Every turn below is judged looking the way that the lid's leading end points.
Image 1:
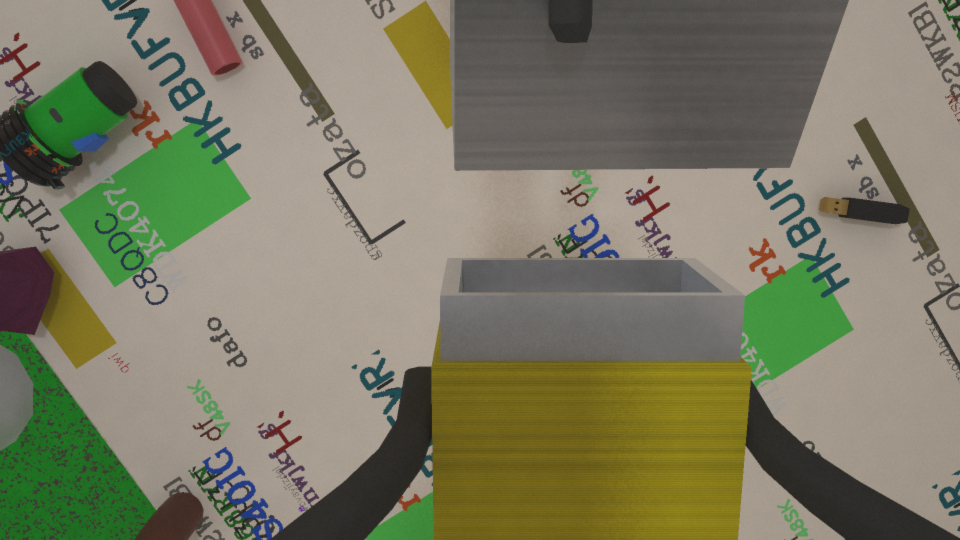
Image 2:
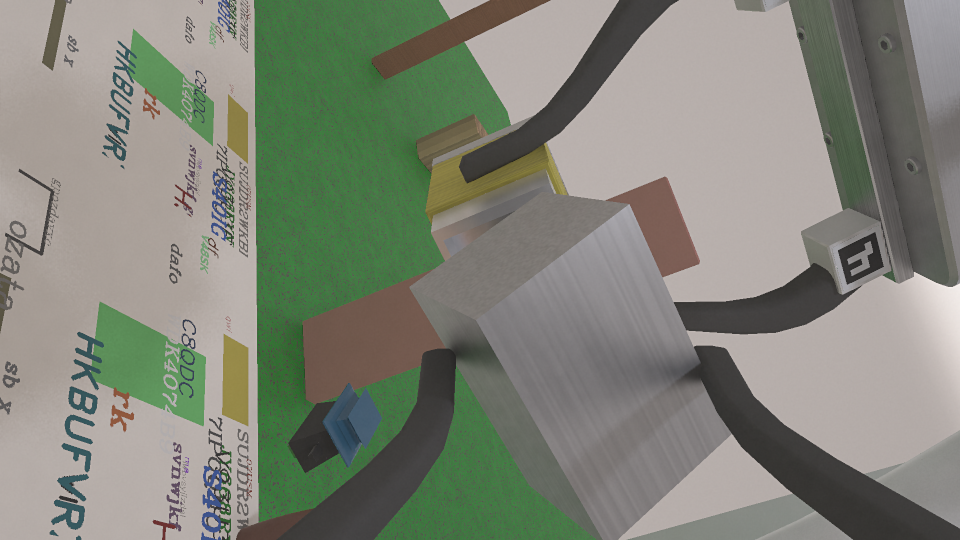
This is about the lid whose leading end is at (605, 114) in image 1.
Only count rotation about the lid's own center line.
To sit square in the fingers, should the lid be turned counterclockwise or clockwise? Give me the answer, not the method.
clockwise
